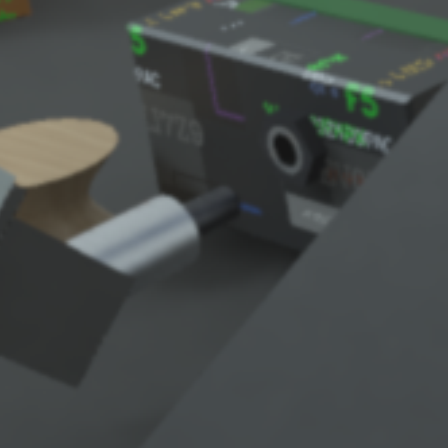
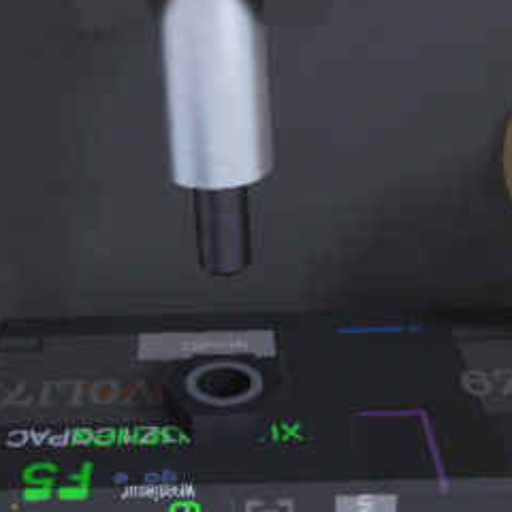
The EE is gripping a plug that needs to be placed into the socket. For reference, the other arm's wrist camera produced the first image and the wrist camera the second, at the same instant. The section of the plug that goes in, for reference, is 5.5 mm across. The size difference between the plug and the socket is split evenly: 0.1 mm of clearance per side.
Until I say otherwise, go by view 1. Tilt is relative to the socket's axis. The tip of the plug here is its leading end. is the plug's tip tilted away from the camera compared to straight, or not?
yes
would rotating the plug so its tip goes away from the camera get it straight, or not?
no
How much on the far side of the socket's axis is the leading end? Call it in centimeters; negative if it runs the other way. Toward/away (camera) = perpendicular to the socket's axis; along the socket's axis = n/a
+0.2
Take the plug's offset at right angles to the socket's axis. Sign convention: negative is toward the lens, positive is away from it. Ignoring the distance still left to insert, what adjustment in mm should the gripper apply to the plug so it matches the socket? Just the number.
-2
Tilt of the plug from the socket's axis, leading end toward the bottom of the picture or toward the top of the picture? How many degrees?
1° up
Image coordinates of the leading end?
[232, 200]
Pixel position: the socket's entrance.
[285, 150]
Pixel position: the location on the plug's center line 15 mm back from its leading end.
[151, 242]
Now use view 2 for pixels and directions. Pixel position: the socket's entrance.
[224, 382]
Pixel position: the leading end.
[225, 267]
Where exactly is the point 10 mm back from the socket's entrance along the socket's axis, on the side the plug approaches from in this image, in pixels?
[221, 291]
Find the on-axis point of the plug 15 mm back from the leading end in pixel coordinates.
[215, 129]
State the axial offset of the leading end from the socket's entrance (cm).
1.1
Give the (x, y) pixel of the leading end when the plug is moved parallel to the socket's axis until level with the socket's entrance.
[227, 360]
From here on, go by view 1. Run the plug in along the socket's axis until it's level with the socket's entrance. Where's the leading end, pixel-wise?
[287, 173]
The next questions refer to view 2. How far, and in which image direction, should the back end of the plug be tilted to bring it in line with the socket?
3° to the right
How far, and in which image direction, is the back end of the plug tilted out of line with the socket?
3° to the left
